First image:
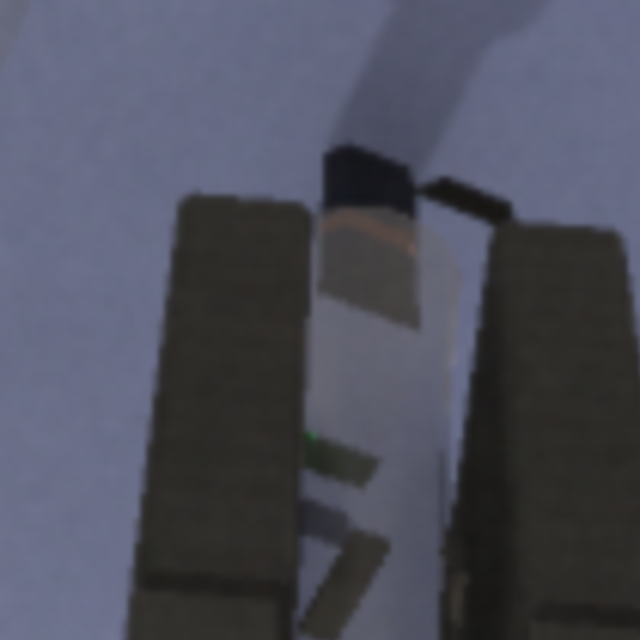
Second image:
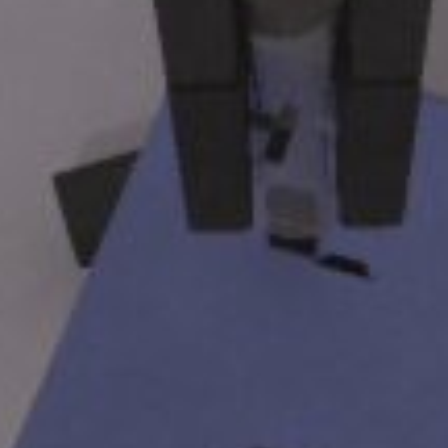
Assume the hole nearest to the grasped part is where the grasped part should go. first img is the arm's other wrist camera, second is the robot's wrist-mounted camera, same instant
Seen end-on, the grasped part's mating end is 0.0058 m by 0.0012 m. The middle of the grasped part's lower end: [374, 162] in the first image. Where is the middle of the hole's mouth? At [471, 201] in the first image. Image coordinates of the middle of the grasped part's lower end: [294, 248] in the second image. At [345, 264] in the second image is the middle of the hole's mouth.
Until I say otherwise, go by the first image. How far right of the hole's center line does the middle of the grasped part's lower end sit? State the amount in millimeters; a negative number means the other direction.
-5.4

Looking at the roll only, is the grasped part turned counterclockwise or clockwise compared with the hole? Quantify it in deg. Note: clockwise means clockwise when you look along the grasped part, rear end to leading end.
0°

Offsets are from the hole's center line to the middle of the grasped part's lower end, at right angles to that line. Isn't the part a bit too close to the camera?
Yes
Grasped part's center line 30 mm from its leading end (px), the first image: [372, 528]
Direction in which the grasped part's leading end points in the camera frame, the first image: [0.00, -0.37, 0.93]
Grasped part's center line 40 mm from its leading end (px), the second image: [290, 50]
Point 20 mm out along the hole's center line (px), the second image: [350, 179]
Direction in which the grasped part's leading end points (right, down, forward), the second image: [0.00, 0.50, 0.86]
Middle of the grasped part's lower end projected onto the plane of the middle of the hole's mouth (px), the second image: [294, 249]
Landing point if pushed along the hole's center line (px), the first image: [374, 160]

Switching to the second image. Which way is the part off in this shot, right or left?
It's off to the left.

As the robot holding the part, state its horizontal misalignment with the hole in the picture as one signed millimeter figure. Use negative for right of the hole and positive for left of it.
+5.8 mm

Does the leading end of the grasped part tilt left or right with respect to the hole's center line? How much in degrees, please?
0°
